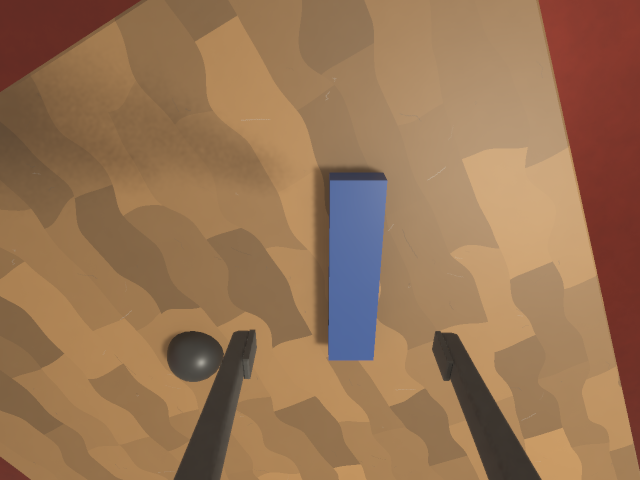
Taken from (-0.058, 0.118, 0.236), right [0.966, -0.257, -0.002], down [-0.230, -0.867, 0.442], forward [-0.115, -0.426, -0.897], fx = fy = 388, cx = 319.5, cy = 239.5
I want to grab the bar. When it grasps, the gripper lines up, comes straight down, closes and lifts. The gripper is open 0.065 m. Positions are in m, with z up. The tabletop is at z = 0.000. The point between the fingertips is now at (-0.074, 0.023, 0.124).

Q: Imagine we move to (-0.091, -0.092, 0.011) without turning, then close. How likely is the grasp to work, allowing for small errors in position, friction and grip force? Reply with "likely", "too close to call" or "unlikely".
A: too close to call

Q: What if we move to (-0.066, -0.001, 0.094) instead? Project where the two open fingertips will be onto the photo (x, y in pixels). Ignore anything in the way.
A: (299, 329) and (440, 331)

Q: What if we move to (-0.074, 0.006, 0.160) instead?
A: (256, 462) and (472, 463)
